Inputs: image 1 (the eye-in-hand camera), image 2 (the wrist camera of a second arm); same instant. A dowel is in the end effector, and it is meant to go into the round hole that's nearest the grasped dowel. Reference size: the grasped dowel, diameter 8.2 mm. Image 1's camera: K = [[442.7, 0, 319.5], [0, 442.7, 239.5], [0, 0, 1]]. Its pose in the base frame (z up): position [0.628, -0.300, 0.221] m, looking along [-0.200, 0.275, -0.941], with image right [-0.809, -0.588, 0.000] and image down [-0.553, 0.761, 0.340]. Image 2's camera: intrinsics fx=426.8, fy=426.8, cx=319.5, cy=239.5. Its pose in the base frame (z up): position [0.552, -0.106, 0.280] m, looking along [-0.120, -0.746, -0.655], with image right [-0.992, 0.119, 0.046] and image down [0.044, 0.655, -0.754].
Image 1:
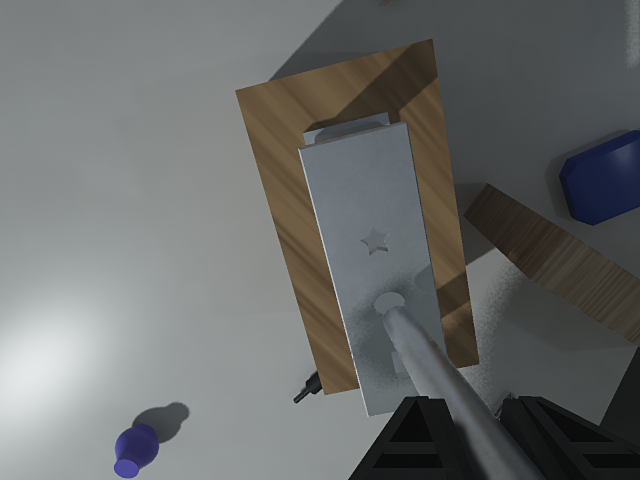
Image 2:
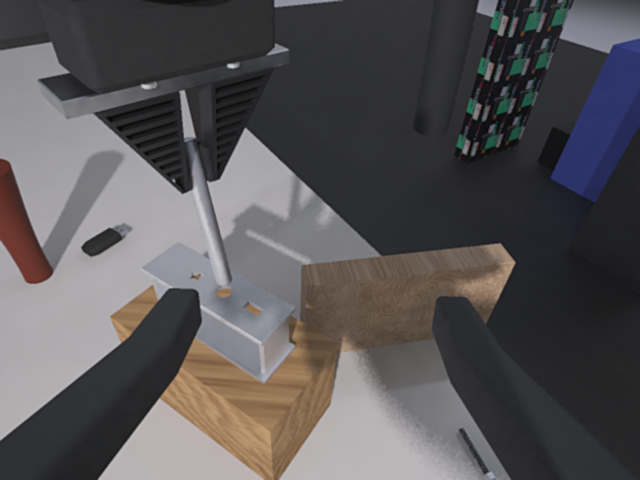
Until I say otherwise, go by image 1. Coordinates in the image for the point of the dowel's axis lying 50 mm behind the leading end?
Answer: [457, 411]

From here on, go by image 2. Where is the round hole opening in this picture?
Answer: [223, 291]

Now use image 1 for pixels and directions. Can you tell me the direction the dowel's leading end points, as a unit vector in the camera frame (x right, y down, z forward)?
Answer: [-0.01, -0.11, 0.99]

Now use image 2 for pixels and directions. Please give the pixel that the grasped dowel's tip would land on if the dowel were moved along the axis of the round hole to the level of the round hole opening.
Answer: [226, 290]

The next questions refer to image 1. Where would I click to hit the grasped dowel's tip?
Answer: [398, 320]

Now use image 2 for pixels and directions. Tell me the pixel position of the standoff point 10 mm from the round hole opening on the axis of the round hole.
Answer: [221, 277]

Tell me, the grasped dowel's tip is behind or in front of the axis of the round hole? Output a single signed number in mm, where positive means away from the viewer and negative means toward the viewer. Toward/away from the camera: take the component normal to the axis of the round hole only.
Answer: +0.1

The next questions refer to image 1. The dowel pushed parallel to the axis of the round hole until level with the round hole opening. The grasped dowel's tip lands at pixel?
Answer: [394, 307]

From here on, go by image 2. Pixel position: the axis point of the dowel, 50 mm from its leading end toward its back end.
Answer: [200, 193]

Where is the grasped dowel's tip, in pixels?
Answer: [224, 281]

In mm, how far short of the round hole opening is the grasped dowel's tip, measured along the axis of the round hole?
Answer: 7.1 mm

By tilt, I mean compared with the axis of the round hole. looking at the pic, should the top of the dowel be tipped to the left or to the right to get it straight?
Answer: right

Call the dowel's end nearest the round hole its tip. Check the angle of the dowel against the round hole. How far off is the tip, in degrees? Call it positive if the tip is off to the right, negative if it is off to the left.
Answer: +6°

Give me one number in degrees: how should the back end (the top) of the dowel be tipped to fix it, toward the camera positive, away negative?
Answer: +13°

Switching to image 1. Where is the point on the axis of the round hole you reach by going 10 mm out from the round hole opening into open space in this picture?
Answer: [395, 324]

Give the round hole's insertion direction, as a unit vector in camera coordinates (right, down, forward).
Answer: [0.00, -0.34, 0.94]

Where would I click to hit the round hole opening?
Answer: [390, 306]

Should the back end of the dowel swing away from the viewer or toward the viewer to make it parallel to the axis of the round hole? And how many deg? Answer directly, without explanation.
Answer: away, 13°

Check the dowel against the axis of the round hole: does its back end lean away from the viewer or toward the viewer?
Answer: toward
